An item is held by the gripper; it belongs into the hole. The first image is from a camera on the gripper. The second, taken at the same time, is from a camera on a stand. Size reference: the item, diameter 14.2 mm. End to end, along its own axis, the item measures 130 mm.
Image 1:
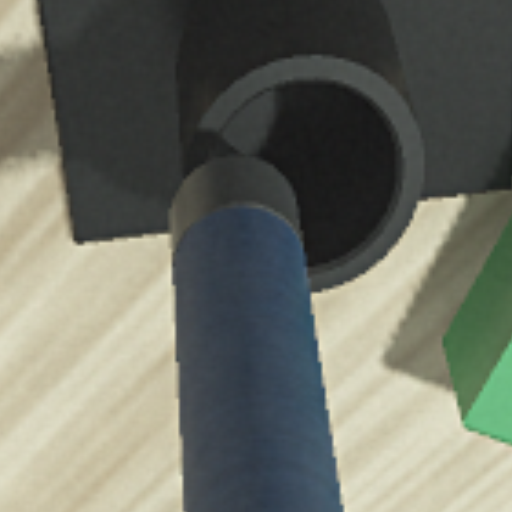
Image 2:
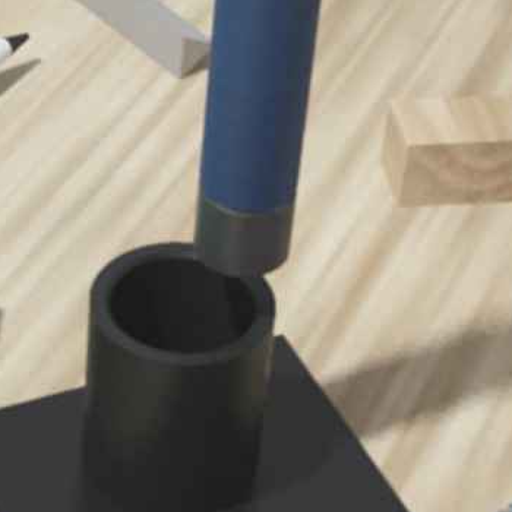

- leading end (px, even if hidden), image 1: (233, 215)
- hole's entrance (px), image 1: (303, 181)
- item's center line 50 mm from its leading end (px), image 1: (258, 468)
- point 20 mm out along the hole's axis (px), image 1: (317, 266)
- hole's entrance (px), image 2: (183, 300)
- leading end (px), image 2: (241, 251)
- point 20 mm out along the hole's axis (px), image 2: (192, 192)
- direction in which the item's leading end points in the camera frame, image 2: [-0.09, 0.81, 0.57]
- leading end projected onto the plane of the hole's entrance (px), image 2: (236, 291)
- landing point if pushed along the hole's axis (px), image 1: (230, 184)
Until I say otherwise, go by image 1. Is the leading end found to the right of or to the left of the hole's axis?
left
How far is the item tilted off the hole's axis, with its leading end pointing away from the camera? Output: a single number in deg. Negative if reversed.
0.0
